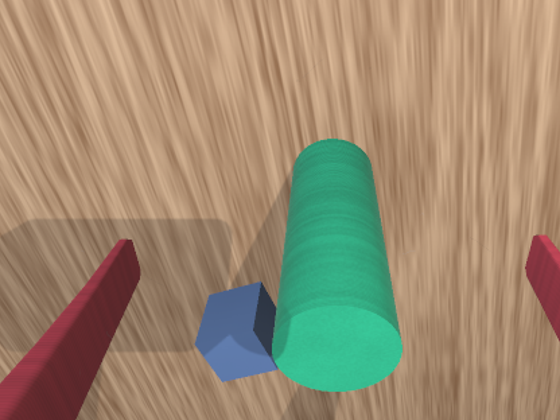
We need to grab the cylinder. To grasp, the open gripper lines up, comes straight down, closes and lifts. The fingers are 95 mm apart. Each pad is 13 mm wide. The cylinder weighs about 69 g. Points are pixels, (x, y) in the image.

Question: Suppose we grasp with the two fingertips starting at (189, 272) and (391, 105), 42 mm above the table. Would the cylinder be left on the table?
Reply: Yes
